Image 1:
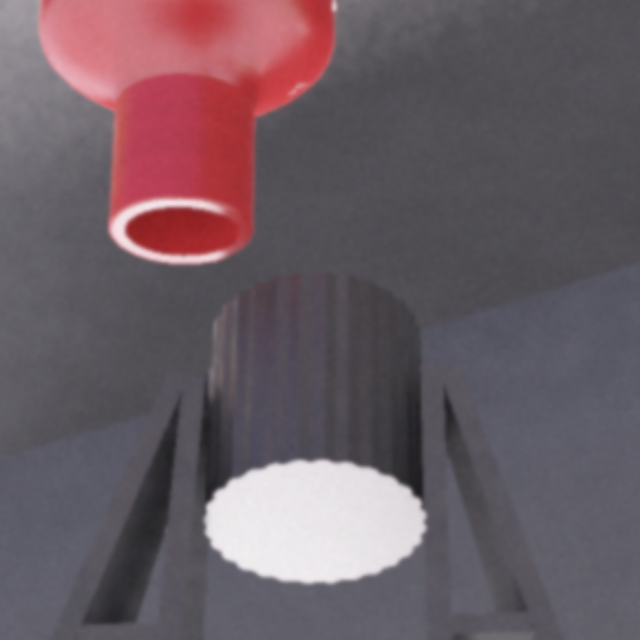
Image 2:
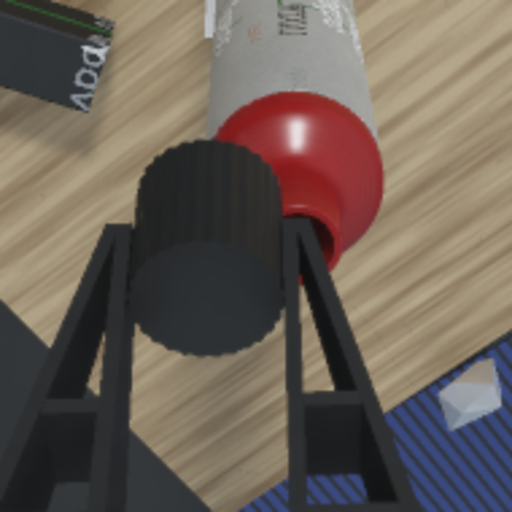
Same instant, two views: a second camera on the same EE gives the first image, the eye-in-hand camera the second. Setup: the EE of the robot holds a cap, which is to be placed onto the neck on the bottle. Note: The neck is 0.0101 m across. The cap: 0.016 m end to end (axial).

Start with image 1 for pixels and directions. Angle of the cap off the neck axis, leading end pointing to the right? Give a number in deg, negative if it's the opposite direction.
1
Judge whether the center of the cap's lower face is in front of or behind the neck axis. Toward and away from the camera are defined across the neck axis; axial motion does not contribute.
behind
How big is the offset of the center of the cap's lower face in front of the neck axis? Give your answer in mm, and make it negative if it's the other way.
-7.7
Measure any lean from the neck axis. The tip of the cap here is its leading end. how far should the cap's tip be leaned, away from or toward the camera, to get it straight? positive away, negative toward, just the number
-13°
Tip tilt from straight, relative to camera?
13° away from the camera.
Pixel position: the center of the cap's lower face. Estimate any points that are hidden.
(317, 337)
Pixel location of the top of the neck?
(181, 231)
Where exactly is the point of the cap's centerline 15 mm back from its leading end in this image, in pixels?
(315, 508)
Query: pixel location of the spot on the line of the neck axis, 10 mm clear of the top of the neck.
(177, 360)
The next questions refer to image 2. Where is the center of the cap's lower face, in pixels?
(209, 196)
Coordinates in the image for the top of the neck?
(297, 246)
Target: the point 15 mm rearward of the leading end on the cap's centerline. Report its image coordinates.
(206, 292)
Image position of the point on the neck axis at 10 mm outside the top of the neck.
(299, 290)
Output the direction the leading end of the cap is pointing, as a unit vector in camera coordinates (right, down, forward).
[-0.01, -0.61, 0.79]
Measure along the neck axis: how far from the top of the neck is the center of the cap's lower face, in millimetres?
4.6 mm
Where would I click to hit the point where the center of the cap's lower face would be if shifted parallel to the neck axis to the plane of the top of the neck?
(210, 178)
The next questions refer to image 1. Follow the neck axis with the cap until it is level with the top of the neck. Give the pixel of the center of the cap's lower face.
(317, 281)
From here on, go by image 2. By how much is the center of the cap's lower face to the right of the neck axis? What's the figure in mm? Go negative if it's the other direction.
-9.5
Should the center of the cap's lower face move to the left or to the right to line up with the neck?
right
